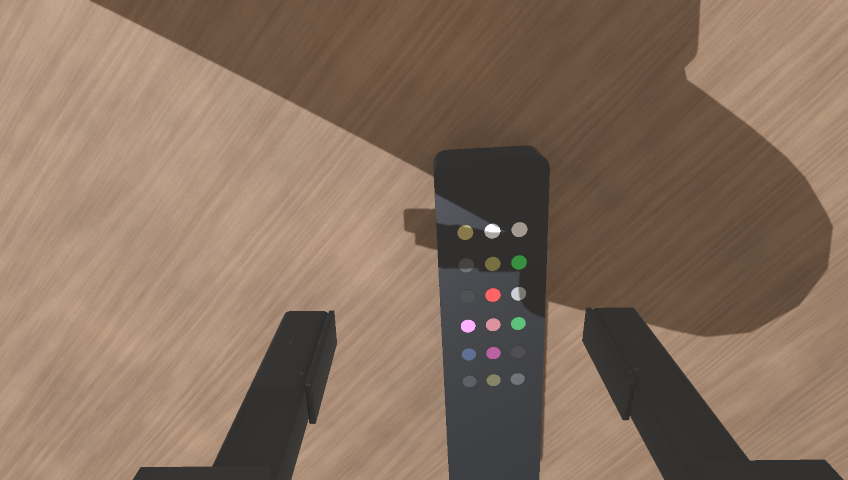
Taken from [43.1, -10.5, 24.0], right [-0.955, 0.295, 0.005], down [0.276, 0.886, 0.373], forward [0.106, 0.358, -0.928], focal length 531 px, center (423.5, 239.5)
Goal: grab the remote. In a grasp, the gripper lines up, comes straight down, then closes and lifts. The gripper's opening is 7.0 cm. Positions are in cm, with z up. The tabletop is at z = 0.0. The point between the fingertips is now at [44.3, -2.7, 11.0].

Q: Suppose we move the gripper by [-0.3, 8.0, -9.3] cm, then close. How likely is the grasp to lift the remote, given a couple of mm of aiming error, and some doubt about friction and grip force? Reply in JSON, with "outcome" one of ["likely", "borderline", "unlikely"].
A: {"outcome": "likely"}

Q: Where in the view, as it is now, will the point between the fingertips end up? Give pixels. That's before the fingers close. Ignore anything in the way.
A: [496, 358]

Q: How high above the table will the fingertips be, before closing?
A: 1.7 cm

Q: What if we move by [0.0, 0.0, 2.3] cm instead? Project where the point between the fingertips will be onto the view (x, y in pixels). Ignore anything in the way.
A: [466, 375]

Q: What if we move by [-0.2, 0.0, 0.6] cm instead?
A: [469, 335]
